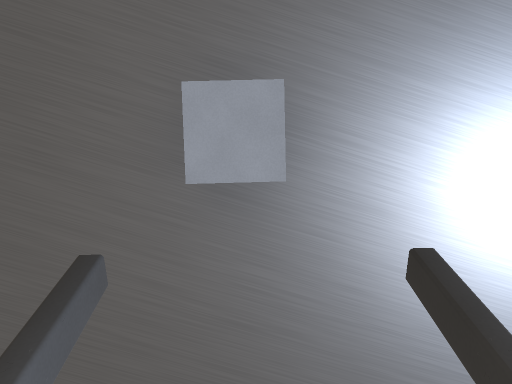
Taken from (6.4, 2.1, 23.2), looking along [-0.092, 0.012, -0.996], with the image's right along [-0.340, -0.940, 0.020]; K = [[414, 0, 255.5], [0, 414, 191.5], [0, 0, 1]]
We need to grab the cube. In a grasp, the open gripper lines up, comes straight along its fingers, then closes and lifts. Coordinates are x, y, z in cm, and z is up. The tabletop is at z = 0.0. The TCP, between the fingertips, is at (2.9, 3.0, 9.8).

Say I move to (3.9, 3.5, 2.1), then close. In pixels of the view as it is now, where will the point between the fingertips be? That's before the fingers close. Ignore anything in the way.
(238, 210)

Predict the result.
The fingers miss it, and close on air.

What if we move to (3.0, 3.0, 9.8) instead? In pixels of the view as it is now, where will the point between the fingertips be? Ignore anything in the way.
(256, 262)

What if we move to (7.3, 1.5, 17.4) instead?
(268, 76)
